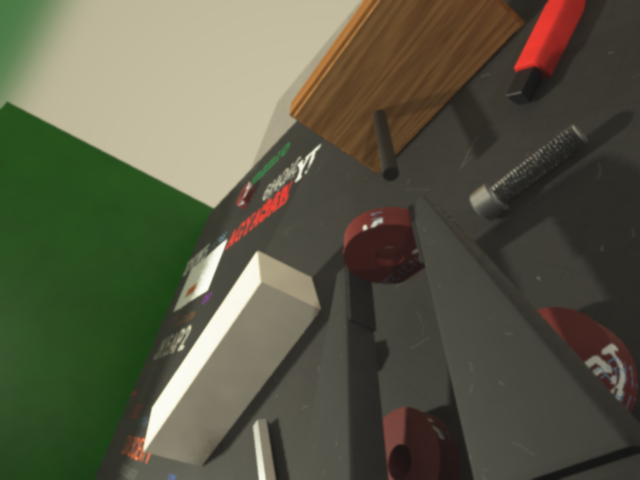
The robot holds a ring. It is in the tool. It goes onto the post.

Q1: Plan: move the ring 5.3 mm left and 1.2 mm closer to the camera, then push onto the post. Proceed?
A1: No. That move goes the wrong way. Swing the ring's rear end 4.0° right and 4.5° closer to the camera, pivoting on its leading end. Move the ring 5.3 mm right and 1.2 mm closer to the camera. Then guide it straight on.
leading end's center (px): (388, 238)
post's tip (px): (390, 174)
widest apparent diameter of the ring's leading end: 90 px
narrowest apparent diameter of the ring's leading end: 60 px
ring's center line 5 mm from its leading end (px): (389, 248)
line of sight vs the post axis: 34.5°
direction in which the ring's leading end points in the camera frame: [0.06, -0.74, 0.67]
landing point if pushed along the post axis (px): (379, 178)
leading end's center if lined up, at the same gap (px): (402, 234)
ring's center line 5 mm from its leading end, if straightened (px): (389, 248)
